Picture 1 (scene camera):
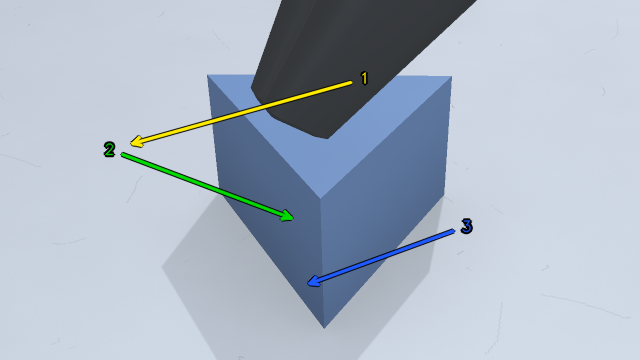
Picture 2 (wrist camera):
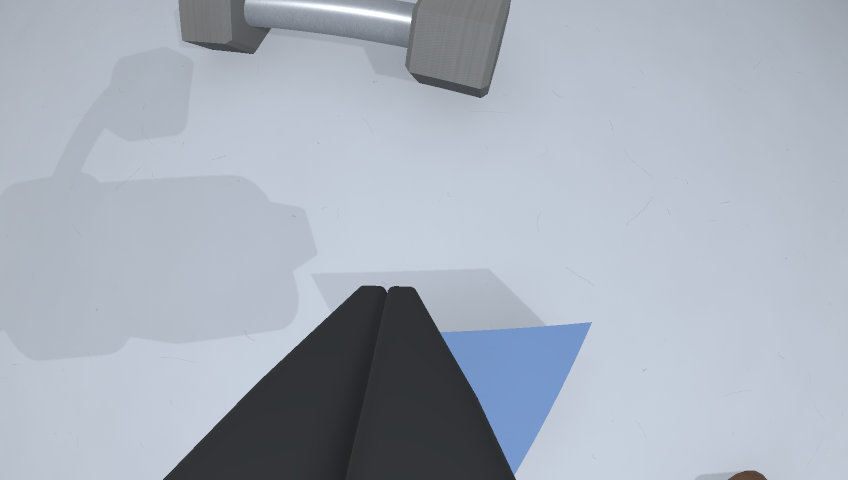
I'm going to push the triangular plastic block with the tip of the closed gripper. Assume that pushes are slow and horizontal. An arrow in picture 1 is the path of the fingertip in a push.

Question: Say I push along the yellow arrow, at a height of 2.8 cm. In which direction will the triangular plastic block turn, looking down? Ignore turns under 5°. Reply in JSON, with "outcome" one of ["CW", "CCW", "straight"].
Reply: {"outcome": "CCW"}
